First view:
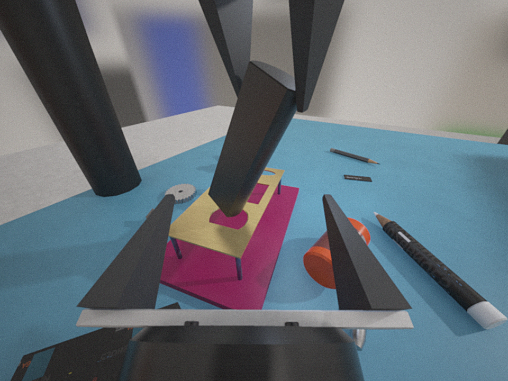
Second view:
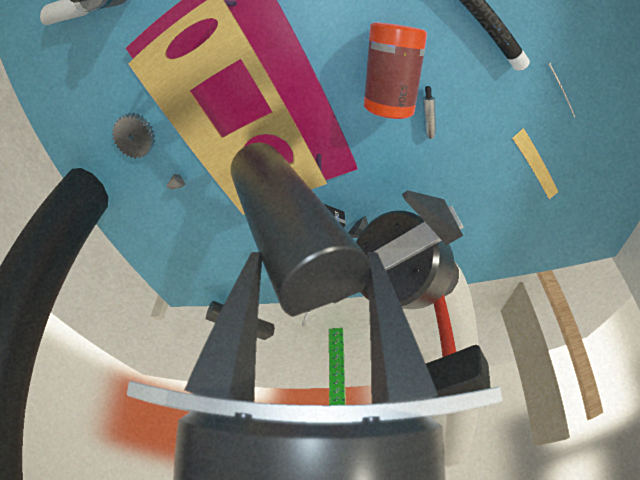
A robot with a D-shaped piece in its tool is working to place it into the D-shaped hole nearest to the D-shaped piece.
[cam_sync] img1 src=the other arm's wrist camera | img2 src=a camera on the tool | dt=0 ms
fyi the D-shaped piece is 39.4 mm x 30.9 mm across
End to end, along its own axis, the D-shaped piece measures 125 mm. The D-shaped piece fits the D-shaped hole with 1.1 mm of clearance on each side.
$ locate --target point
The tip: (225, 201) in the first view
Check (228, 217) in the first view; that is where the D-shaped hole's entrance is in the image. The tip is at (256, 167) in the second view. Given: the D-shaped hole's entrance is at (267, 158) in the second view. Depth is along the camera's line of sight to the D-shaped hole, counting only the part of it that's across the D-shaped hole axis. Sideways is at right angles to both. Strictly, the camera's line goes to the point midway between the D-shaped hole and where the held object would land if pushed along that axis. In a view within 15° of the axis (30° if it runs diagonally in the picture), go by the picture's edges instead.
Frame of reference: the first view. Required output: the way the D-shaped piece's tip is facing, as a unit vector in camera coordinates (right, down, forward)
[-0.36, 0.65, 0.67]
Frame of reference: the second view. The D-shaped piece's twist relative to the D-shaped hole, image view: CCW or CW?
CW
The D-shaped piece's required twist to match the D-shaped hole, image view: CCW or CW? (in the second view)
CCW
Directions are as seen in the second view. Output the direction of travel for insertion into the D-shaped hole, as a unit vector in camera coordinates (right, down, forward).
[0.01, -0.74, 0.67]
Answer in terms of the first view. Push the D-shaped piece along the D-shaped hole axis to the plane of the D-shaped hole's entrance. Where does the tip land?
(227, 214)
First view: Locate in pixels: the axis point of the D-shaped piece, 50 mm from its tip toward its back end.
(240, 166)
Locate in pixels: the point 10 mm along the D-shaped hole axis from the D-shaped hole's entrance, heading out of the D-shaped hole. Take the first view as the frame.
(227, 210)
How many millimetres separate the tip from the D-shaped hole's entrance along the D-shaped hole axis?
17.5 mm
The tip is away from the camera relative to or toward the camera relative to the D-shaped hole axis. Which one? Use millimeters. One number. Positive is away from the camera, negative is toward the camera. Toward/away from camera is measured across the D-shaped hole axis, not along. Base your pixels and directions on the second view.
-0.2
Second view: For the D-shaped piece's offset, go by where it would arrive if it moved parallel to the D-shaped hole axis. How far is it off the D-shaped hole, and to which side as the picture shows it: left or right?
5.2 mm to the left
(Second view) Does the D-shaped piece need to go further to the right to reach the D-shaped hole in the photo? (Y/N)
Y
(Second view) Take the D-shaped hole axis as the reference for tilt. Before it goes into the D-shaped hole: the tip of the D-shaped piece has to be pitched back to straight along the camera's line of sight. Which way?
Toward the lens
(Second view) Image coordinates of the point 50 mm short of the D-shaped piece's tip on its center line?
(274, 198)
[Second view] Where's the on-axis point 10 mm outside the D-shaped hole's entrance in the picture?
(265, 164)
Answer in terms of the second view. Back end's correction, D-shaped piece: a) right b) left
b
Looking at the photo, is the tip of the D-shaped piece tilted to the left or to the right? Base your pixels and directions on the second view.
To the left.
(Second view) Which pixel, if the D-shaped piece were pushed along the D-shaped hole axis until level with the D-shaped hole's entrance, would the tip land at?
(261, 156)
